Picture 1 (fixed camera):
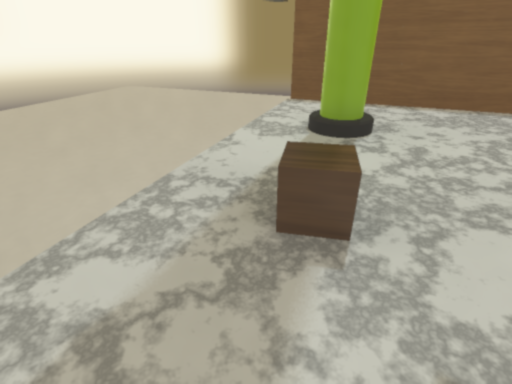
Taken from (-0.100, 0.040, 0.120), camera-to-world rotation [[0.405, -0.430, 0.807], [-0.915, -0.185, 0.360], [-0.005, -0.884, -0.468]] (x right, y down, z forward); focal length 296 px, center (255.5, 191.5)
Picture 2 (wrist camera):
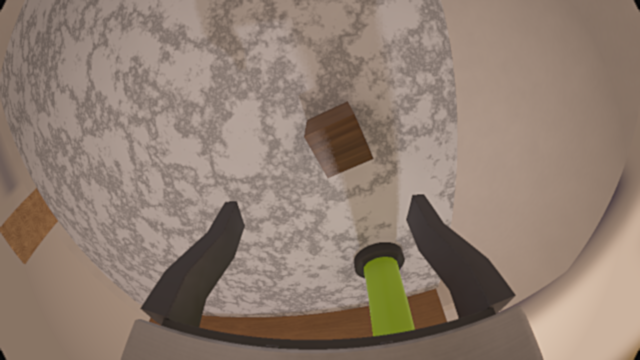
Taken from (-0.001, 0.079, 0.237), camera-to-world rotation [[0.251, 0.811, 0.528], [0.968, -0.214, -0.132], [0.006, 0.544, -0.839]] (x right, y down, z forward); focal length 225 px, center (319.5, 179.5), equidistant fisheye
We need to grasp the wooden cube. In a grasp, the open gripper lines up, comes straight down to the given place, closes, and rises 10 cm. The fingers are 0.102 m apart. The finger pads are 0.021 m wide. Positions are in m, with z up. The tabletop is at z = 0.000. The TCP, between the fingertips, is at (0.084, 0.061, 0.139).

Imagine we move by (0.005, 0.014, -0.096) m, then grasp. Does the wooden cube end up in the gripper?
Yes

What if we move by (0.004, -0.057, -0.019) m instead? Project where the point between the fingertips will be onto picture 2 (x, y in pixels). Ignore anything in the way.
(248, 214)

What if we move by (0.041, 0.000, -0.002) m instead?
(339, 252)

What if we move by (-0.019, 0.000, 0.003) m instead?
(317, 189)

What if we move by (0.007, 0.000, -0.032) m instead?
(326, 190)
